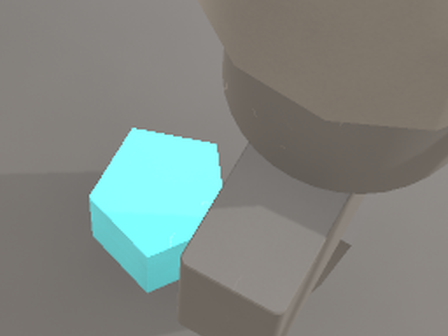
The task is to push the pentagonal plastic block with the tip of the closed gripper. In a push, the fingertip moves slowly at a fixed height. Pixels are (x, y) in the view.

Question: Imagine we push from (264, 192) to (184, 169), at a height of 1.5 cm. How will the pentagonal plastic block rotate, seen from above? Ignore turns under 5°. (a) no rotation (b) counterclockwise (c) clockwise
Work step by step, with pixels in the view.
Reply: In the view, it goes mostly left.
The center of mass is at (161, 209).
The push's line passes above the center of mass.
Pushing left, above the center of mass, turns it counterclockwise.
Answer: b
